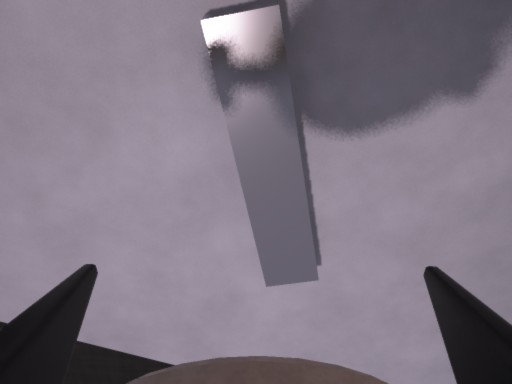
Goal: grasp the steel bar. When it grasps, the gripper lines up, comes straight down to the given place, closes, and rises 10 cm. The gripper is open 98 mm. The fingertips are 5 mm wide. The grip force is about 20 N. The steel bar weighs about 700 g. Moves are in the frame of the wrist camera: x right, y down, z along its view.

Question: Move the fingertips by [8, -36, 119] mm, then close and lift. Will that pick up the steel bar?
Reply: Yes.

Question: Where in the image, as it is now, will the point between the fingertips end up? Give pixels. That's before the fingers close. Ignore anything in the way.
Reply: [271, 171]
